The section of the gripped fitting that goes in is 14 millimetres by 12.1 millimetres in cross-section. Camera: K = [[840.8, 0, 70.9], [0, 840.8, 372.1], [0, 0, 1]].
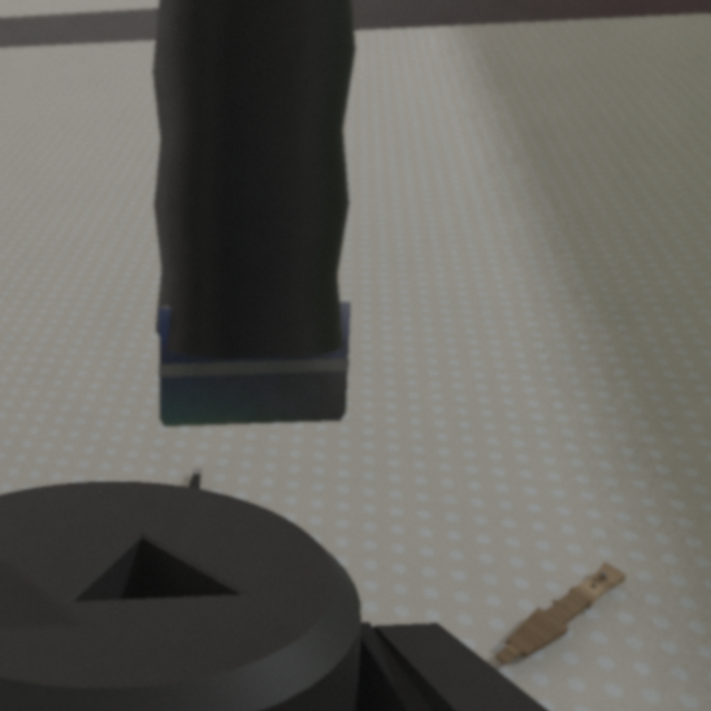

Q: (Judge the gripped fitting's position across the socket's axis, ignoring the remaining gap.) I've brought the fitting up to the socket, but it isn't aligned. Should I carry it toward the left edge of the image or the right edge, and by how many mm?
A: The left edge, 7.5 mm

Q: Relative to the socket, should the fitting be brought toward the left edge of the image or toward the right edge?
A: It should be brought toward the left edge.

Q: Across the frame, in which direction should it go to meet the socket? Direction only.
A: left

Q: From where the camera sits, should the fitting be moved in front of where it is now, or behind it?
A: behind

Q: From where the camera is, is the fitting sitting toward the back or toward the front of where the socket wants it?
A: front

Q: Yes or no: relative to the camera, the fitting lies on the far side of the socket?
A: No
